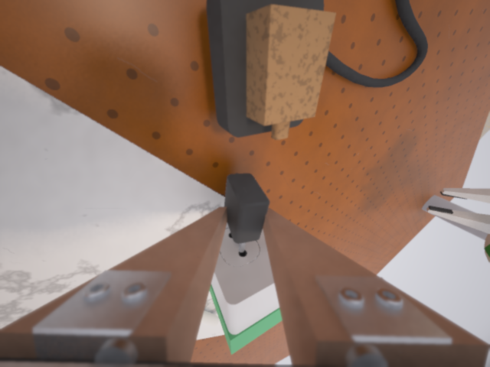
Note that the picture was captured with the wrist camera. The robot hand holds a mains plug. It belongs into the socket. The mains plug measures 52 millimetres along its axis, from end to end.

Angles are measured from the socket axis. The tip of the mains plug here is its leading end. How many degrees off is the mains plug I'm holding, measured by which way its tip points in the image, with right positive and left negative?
-7°

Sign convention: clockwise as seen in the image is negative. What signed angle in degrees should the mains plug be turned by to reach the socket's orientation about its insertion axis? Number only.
9

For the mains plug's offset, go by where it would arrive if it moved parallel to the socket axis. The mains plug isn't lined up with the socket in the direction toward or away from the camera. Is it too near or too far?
Too far

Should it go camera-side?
Yes.

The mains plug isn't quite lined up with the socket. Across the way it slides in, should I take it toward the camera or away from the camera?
toward

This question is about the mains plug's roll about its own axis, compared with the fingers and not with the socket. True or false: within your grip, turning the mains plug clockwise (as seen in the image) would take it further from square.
False
